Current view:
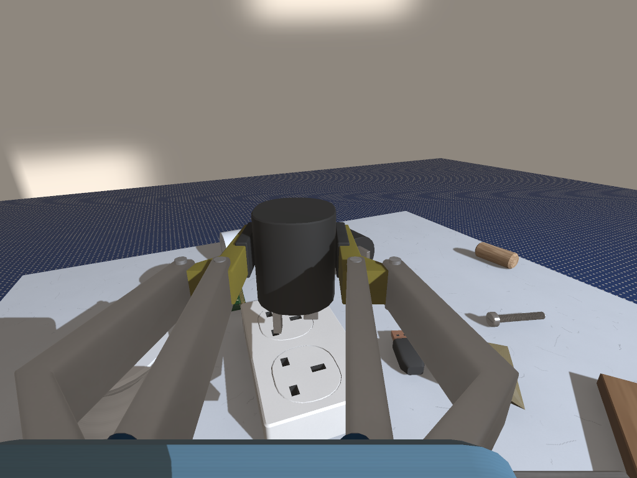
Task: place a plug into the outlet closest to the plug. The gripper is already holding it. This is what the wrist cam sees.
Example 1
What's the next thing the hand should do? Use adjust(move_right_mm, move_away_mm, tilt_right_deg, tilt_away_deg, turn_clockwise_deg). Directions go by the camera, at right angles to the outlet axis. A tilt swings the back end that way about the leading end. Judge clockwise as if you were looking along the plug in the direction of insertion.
adjust(3.2, -9.1, -1, 0, -19)

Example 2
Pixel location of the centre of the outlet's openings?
(305, 371)

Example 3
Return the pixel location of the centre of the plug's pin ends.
(297, 317)

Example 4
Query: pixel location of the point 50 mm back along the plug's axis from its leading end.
(295, 234)

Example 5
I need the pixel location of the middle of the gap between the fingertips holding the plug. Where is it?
(296, 237)

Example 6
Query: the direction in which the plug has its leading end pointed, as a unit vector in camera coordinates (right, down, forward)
[0.00, 0.93, 0.37]

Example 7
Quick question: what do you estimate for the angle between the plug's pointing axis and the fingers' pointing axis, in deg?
90°

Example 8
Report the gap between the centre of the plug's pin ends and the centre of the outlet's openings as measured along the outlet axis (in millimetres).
29.8 mm

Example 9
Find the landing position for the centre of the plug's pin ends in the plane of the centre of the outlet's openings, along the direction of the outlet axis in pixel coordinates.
(299, 359)
